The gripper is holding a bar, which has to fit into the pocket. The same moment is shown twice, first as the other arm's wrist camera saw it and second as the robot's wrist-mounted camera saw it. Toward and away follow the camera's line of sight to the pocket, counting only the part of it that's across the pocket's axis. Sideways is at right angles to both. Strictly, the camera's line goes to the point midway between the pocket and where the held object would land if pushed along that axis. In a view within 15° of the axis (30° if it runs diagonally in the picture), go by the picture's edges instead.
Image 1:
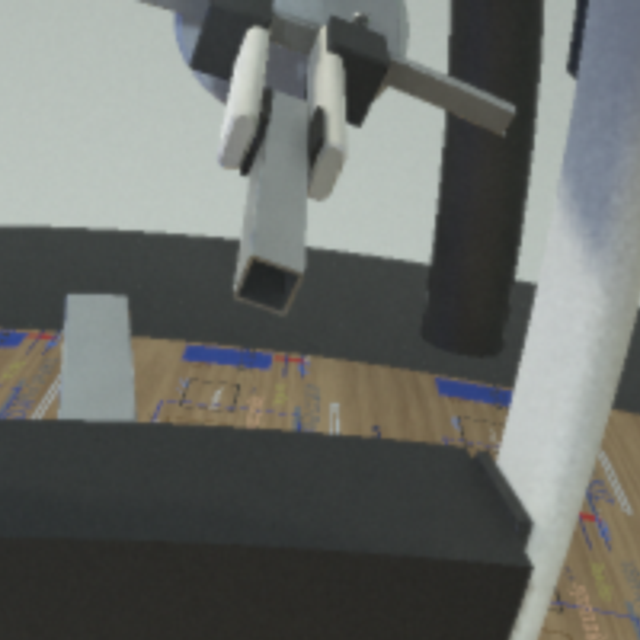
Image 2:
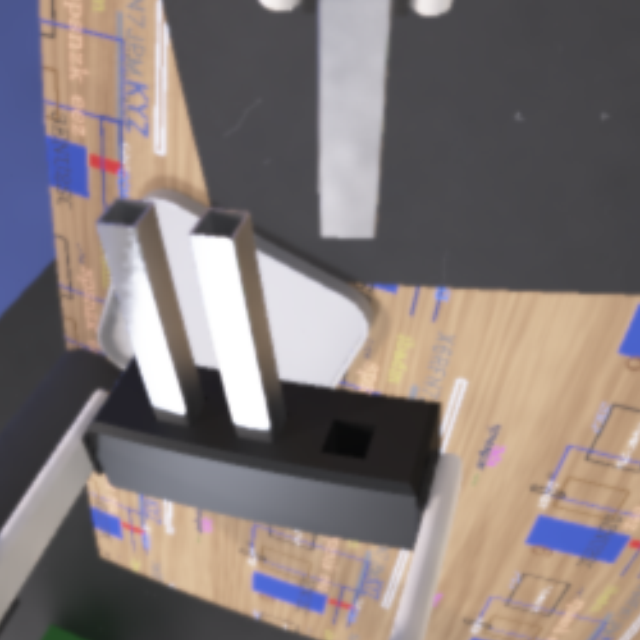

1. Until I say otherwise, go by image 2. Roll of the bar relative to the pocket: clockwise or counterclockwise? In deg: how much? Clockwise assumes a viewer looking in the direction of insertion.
counterclockwise, 13°
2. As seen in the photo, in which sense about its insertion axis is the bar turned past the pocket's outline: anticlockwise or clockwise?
anticlockwise
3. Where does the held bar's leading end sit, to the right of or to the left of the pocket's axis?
right
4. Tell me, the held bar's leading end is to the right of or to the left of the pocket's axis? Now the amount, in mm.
right, 5 mm
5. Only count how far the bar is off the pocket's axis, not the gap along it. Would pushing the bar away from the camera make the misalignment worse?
No
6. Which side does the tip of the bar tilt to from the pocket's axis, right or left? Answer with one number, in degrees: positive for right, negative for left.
-4
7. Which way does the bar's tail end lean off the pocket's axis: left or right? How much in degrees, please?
right, 4°
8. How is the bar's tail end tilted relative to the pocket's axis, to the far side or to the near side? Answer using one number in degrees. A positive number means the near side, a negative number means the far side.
+16
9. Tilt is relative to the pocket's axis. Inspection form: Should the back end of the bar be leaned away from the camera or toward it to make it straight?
The back end should be leaned 16° away from the camera.
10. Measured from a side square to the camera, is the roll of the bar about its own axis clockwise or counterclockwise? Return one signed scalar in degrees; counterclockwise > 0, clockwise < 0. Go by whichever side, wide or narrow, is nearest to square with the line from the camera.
0
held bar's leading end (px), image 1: (268, 285)
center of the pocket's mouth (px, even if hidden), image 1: (285, 516)
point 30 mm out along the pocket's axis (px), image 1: (255, 407)
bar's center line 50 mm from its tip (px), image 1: (278, 167)
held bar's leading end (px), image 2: (348, 215)
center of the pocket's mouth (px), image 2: (348, 438)
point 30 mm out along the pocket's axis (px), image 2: (338, 351)
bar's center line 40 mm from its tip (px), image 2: (354, 43)
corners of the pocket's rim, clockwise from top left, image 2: (333, 419), (376, 425), (365, 459), (320, 452)
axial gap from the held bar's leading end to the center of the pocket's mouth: 70 mm
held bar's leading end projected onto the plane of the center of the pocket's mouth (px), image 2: (371, 460)
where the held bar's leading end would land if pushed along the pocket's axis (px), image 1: (350, 482)
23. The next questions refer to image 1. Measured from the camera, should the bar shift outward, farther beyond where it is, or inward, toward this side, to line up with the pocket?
Outward
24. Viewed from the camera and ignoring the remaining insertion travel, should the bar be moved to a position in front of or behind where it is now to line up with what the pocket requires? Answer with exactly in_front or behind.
behind
